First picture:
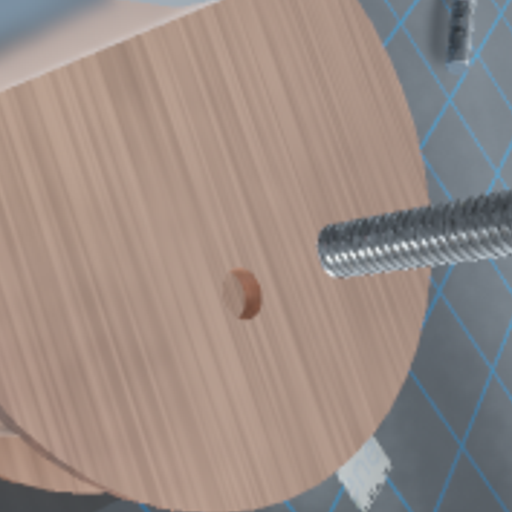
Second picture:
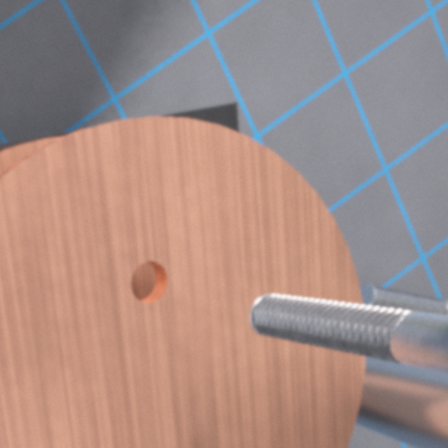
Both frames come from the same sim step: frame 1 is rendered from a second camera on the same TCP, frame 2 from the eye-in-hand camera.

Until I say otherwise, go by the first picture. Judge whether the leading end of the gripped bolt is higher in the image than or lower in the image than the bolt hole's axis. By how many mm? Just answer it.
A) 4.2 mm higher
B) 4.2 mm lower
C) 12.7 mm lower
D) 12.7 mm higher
A
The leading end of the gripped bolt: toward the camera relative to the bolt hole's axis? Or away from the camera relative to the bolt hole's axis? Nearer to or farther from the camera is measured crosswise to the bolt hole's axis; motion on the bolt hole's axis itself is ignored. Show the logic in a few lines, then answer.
The first picture: tip at [333, 251], bolt hole at [242, 293]
The second picture: tip at [266, 314], bolt hole at [149, 282]
Let g be the gap along the axis, d the offset away from the first picture's camera, and s the offset downward in the first picture
s ≈ -4.2 mm
In the first picture it looks 13.3 mm out along the axis: 0.71 g + 0.7 d + 0.01 s = 13.3
In the second picture it looks 21.4 mm out along the axis: 0.56 g - 0.81 d - 0.14 s = 21.4
Solving: g = 26.2 mm, d = -7.6 mm
So: Toward
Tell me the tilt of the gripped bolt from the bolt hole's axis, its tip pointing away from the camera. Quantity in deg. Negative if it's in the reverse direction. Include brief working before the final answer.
Tip at [333, 251]
20 mm back along its center line: [471, 228]
If it were straight, that would be at [467, 226]
The difference has a component of 4.1 px away from the camera
At about 4.91 px/mm, that's 4.1 / 4.91 = 0.8 mm
Its back end leans asin(0.8 / 20) = 2° that way, so its tip points toward the camera
So: -2
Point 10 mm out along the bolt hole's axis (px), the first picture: [287, 286]
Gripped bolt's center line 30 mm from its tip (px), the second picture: [415, 338]
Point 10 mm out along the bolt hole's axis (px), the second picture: [178, 286]
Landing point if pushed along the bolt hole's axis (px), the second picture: [178, 299]
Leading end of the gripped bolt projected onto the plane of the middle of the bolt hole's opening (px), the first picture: [205, 274]
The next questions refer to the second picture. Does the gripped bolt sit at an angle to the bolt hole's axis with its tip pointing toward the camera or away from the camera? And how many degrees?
Away, 2°
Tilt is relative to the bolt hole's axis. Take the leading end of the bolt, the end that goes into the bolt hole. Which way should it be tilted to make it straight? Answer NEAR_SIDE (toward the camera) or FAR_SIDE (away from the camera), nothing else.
NEAR_SIDE
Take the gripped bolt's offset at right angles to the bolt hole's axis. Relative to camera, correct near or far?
Near
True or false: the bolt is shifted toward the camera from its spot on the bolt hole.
False
